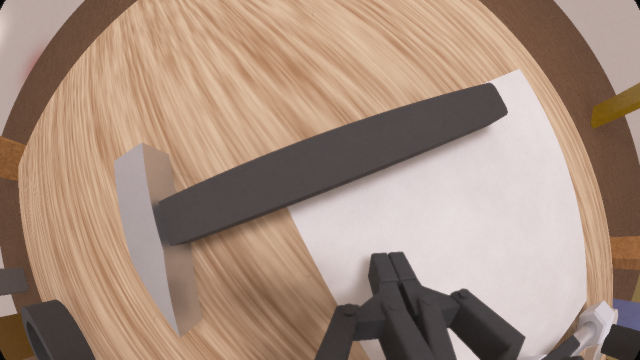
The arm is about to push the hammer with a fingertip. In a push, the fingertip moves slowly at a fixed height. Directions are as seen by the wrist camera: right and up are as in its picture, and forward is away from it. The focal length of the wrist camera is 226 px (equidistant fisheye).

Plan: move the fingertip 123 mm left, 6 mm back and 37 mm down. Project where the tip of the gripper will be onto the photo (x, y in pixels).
(158, 311)

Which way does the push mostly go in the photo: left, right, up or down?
left

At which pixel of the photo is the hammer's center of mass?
(171, 217)

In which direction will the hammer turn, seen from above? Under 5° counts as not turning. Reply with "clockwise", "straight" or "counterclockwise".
clockwise

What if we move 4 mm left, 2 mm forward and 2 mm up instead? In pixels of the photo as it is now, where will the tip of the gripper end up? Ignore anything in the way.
(376, 259)

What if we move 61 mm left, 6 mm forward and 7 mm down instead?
(257, 273)
